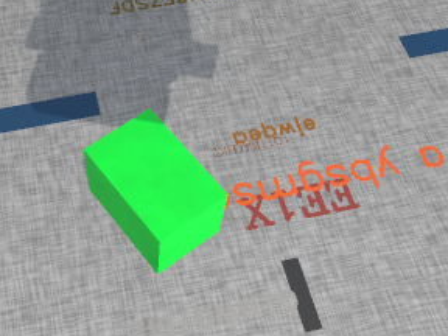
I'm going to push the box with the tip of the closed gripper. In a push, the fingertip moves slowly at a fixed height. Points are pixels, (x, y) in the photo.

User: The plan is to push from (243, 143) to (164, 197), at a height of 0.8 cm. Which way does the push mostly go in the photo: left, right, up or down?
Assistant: left

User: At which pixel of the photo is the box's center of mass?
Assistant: (153, 191)

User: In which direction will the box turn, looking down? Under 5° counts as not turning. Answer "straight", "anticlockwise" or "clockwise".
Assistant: straight
